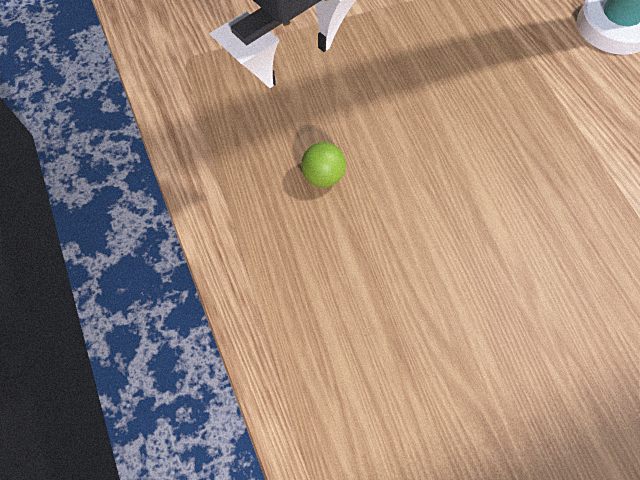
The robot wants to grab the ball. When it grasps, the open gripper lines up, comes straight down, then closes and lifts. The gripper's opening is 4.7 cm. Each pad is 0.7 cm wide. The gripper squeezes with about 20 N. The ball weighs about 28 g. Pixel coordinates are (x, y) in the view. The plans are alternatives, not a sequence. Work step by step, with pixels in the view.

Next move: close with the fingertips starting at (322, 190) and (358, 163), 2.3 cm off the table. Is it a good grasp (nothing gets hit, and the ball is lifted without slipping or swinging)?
Way in: clear.
The fingers overlap it by 1.0 cm from their tips.
They only catch its edge, so the first finger pushes it aside.
Answer: No.

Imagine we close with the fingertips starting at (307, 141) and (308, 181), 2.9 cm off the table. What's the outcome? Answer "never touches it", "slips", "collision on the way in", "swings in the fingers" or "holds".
Way in: clear.
The fingers overlap it by 1.3 cm from their tips.
They meet a corner or a slope.
That's too steep for friction to hold.
Answer: slips
